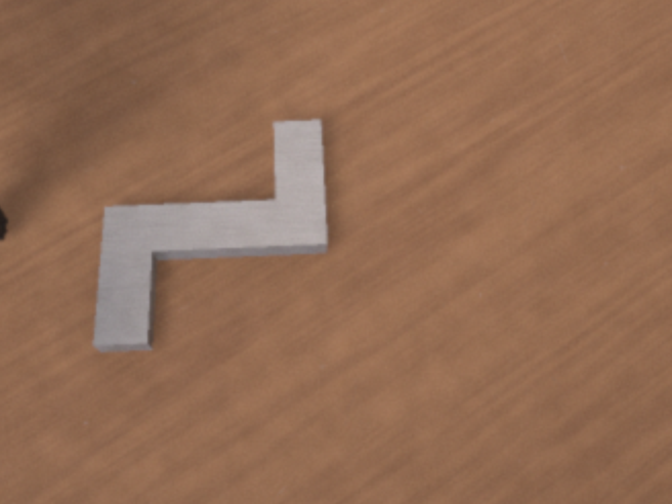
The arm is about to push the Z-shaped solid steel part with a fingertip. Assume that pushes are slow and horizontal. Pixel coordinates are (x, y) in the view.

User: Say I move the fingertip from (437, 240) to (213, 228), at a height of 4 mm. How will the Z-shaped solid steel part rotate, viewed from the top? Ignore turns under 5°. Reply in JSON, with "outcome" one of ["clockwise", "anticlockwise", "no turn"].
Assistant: {"outcome": "no turn"}
